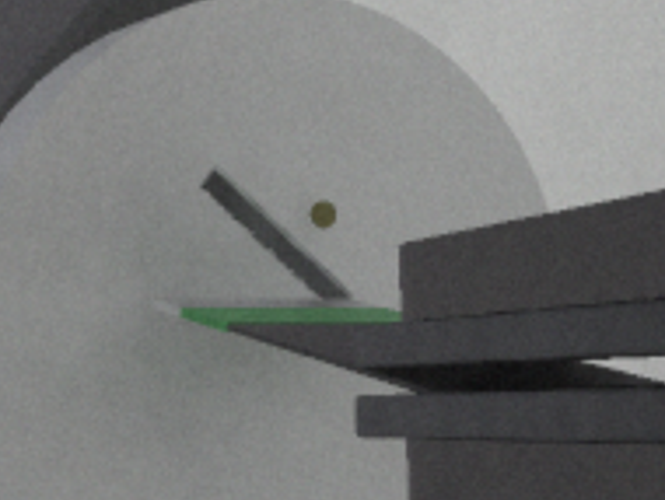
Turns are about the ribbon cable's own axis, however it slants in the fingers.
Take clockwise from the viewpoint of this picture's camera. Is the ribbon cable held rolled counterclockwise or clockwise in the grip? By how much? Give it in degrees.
0°
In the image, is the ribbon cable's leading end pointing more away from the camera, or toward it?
away
